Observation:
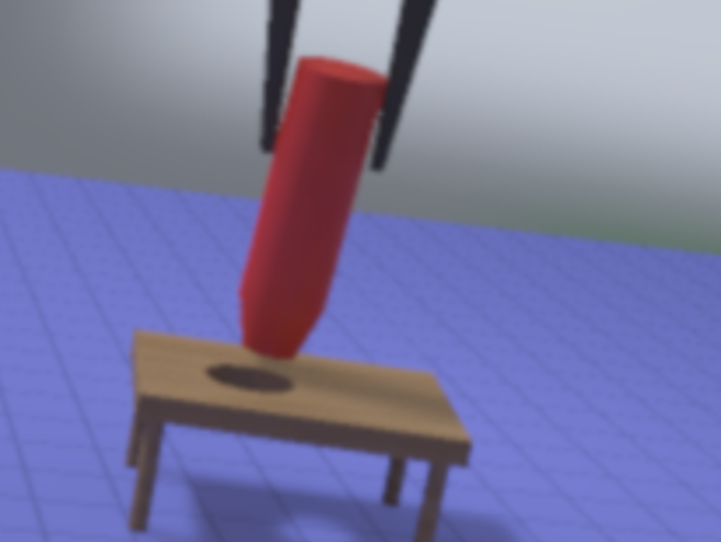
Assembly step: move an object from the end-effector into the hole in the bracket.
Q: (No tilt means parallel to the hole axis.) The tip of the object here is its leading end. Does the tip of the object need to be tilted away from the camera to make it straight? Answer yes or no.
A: no
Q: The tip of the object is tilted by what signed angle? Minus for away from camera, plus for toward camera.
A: -4°
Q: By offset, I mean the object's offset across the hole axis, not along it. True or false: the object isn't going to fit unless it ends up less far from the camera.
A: True
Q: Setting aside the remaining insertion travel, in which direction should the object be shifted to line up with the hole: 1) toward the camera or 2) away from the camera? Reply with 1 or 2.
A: 1
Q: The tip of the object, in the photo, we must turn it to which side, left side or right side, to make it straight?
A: right
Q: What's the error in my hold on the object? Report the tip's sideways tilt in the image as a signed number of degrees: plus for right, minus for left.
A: -4°
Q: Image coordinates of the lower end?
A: (269, 349)
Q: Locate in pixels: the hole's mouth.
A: (249, 378)
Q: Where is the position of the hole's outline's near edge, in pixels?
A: (247, 390)
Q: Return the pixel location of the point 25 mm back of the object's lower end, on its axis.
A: (292, 258)
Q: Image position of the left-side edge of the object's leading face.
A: (241, 342)
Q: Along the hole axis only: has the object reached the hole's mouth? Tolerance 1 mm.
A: no
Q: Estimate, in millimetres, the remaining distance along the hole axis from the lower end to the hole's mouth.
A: 4.7 mm
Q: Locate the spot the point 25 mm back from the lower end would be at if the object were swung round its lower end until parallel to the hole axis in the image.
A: (286, 255)
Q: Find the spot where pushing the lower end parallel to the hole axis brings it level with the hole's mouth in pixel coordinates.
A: (265, 366)
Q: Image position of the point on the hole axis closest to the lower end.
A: (252, 360)
